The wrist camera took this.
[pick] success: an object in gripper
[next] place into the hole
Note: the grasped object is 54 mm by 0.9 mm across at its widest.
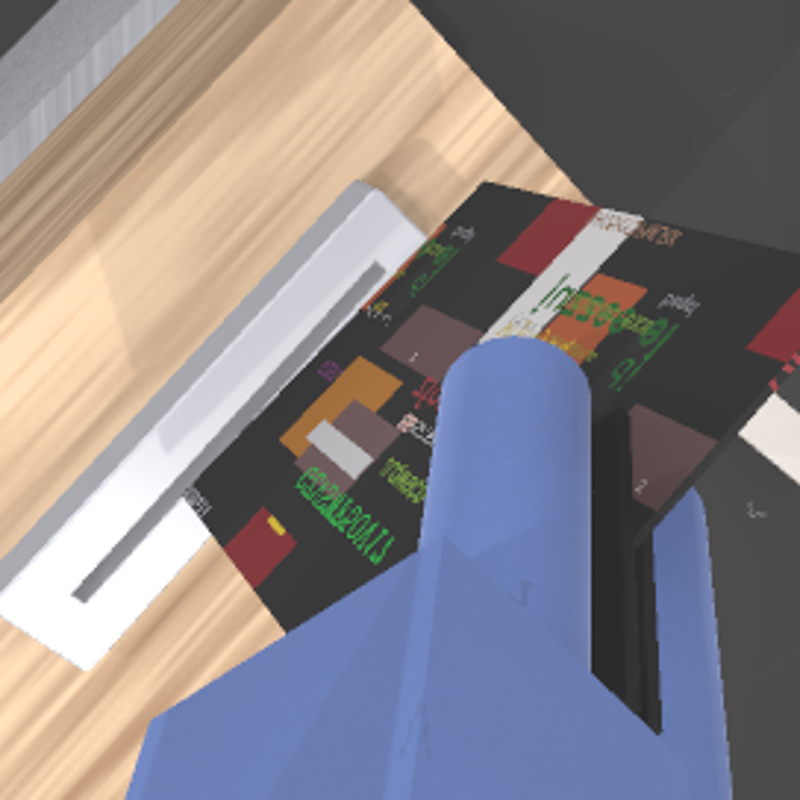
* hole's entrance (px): (233, 429)
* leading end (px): (338, 335)
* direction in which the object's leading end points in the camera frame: [-0.44, -0.15, 0.88]
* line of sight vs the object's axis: 19 degrees
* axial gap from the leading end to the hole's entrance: 4.6 mm
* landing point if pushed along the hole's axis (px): (326, 325)

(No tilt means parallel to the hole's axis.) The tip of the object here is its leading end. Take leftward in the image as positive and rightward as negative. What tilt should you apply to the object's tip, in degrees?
4°

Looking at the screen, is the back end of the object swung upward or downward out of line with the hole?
upward

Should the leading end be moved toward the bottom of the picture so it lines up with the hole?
yes

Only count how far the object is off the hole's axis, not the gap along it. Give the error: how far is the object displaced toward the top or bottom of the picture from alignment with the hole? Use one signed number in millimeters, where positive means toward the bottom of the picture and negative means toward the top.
-11.6 mm

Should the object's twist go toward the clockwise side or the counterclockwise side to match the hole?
counterclockwise

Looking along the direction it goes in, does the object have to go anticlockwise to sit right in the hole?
Yes

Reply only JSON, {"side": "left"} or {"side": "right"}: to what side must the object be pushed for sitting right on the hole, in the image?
{"side": "left"}

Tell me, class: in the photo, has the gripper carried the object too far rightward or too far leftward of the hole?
It has carried it too far rightward.
